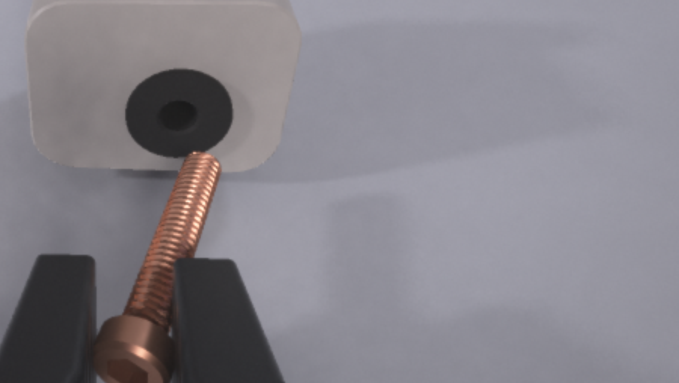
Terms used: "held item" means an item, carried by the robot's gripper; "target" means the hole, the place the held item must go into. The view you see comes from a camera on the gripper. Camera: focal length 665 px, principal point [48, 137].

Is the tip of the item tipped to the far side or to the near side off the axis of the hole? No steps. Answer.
Far side
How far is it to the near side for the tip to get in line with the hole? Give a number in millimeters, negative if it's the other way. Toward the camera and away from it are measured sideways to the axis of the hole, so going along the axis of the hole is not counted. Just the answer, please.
3.7
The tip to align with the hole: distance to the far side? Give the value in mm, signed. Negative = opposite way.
-3.7
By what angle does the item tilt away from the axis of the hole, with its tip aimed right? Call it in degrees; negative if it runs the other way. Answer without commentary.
16
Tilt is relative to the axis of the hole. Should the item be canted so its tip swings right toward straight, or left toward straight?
Left
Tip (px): [202, 166]
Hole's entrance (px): [178, 117]
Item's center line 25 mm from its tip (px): [171, 251]
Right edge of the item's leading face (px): [221, 168]
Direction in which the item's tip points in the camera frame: [0.39, -0.56, 0.73]
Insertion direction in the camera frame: [0.10, -0.62, 0.77]
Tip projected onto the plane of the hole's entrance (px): [198, 129]
